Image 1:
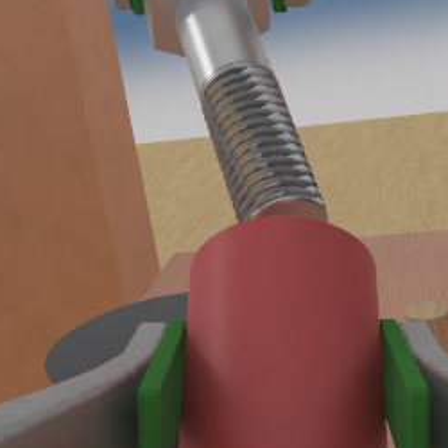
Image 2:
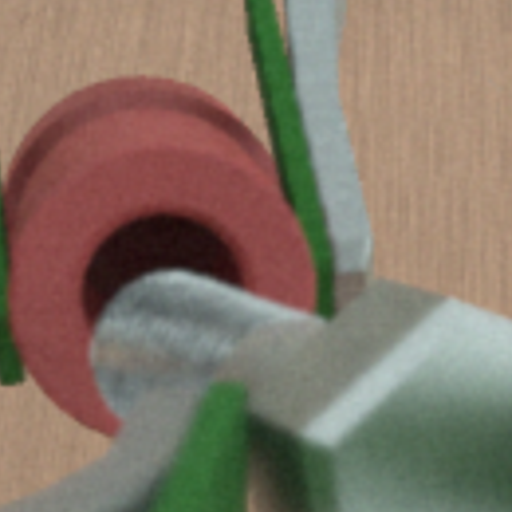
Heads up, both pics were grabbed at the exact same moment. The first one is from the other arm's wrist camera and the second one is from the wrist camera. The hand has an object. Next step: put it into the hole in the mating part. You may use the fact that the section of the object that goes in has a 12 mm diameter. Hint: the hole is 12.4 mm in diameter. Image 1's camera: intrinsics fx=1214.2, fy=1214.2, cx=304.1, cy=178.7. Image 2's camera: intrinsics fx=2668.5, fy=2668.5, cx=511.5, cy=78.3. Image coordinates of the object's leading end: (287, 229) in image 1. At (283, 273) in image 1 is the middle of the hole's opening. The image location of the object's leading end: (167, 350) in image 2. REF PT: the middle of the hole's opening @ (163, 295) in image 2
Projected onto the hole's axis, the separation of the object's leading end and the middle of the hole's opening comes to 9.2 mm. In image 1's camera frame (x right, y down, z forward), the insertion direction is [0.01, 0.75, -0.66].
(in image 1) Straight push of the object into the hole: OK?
Not yet. Tilt the object's tail end 15° right, pivoting on its tip. Move the object 0.5 mm left and 2.6 mm toward the camera. Then slide it straight in.
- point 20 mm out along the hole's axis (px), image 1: (282, 155)
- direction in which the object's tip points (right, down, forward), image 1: [0.27, 0.71, -0.65]
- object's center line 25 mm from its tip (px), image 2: (283, 404)
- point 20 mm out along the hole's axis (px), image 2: (175, 338)
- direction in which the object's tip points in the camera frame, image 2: [-0.42, -0.05, 0.91]
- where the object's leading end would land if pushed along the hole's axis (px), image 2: (161, 330)
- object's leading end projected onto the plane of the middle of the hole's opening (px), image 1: (287, 285)
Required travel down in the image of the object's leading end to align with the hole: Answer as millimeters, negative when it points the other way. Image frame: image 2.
-2.7
